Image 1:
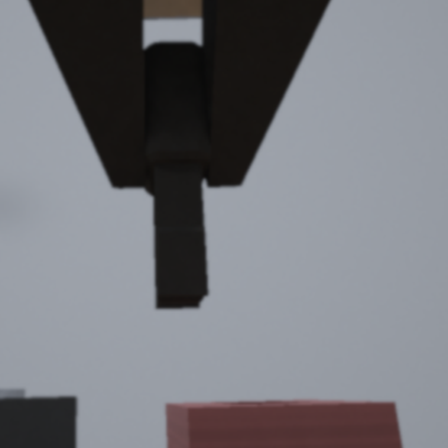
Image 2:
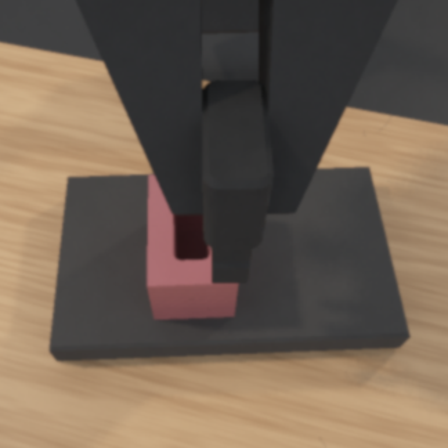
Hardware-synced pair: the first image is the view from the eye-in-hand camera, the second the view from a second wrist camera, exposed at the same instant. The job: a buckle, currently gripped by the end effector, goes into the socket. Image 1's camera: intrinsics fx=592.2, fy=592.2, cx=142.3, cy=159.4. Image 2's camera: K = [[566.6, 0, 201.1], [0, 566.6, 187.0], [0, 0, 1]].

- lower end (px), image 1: (180, 302)
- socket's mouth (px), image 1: (258, 402)
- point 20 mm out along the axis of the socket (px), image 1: (245, 249)
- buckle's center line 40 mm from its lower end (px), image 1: (171, 81)
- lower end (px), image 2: (228, 249)
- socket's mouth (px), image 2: (190, 225)
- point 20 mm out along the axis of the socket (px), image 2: (189, 182)
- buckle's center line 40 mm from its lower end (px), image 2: (235, 136)
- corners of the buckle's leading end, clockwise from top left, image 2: (210, 218), (244, 217), (247, 283), (211, 283)
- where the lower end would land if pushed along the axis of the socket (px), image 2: (226, 277)
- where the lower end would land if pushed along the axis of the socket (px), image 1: (184, 402)

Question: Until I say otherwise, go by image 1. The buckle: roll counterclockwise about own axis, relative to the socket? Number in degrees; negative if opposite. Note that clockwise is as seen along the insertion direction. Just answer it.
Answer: -2

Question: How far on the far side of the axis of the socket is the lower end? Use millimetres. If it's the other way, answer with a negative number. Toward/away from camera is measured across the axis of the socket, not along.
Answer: 13
